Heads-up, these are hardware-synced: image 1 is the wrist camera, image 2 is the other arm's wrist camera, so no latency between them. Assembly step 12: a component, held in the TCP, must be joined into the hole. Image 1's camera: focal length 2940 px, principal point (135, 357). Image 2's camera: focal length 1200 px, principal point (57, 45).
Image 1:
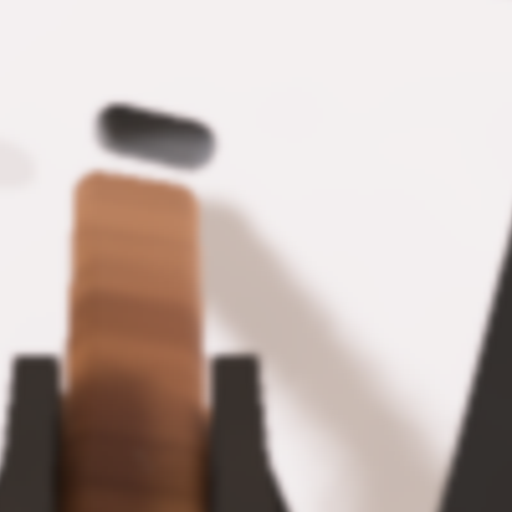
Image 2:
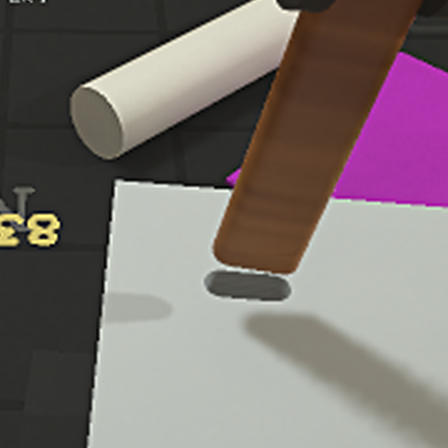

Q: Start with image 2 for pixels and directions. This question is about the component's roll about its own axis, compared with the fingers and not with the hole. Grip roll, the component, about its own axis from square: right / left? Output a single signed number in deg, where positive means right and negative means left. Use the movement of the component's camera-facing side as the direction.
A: -10

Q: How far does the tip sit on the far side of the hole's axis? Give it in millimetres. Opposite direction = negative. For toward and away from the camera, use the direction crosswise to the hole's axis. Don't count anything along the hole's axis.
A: -2.9

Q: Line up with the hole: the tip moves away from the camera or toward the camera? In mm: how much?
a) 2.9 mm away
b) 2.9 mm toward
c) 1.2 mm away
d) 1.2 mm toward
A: a

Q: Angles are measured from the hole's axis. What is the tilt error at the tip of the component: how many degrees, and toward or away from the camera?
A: 9° away from the camera

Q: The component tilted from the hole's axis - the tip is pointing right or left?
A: left

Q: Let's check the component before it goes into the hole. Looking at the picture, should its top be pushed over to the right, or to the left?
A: Left

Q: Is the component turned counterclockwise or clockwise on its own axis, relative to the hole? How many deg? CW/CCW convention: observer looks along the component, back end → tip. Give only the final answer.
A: counterclockwise, 1°

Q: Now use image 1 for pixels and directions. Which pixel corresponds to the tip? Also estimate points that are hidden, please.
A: (135, 197)

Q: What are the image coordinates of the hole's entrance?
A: (154, 137)

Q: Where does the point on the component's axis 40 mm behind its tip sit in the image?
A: (135, 488)

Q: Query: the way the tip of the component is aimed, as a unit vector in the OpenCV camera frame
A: [0.00, -0.45, 0.89]

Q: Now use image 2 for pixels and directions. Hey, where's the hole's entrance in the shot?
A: (247, 285)

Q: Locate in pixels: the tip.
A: (254, 257)

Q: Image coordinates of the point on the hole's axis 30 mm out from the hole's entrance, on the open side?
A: (281, 46)

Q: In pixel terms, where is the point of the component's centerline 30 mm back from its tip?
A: (344, 42)

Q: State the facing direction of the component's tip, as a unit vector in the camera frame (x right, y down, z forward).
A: [-0.13, 0.71, 0.70]

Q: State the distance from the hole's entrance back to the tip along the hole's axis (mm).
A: 6.8 mm

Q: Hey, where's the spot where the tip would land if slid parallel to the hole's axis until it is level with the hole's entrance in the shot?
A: (247, 306)

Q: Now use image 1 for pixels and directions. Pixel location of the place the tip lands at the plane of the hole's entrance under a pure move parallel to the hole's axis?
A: (145, 176)
